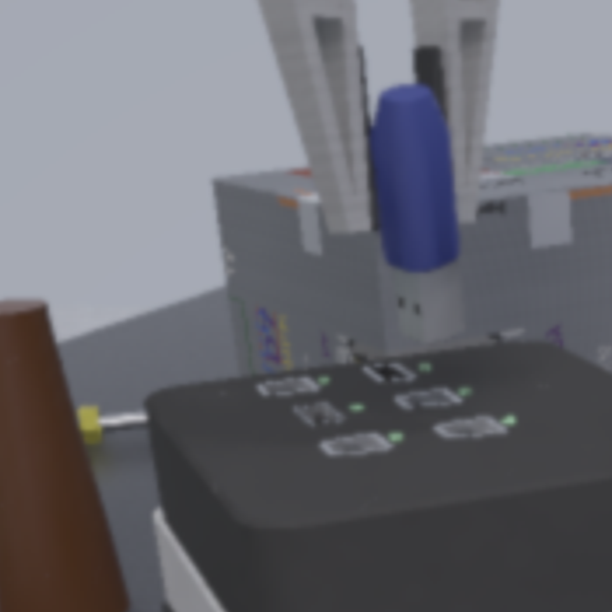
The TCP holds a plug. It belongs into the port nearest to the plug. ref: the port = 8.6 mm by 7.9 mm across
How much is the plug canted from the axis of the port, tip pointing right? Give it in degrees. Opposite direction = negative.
0
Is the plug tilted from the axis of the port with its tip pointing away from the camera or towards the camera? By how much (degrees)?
15° away
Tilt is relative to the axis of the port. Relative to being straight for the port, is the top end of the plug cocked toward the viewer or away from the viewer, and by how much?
Toward the viewer, 15°
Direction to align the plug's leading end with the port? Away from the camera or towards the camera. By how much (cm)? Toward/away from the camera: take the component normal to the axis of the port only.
Unclear from this view: somewhere between 0.3 cm towards and 0.7 cm away. A closer look or another angle would help.
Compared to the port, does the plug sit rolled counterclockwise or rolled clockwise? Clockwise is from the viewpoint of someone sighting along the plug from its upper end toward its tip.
counterclockwise
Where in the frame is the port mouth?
[469, 428]
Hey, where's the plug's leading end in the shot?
[430, 332]
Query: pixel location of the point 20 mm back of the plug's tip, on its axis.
[416, 205]
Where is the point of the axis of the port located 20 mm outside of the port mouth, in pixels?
[458, 299]
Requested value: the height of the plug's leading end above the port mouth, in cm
1.6
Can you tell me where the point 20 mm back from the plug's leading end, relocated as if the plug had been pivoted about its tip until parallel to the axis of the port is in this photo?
[417, 196]
